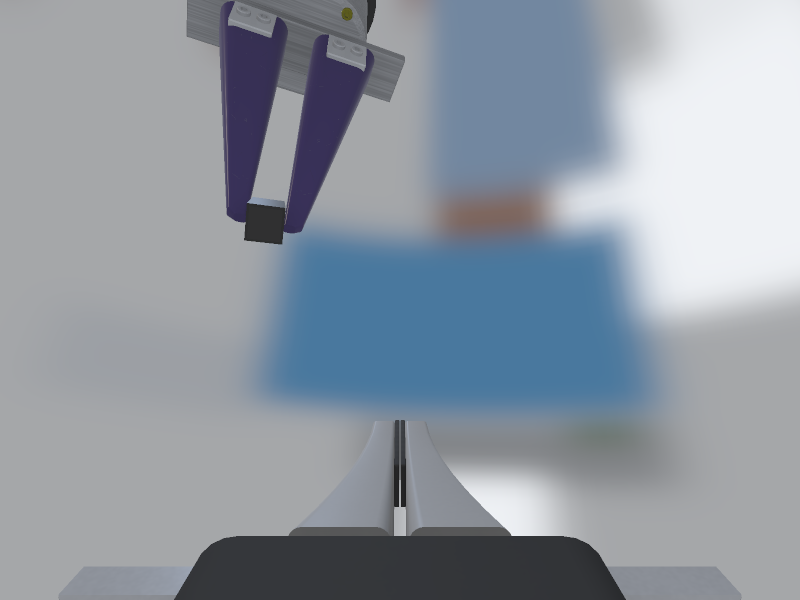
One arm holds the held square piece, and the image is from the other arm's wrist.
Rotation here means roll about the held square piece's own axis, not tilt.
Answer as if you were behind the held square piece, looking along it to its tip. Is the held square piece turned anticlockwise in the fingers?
No
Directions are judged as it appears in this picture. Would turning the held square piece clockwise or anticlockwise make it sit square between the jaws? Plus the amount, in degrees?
Clockwise, 6 degrees
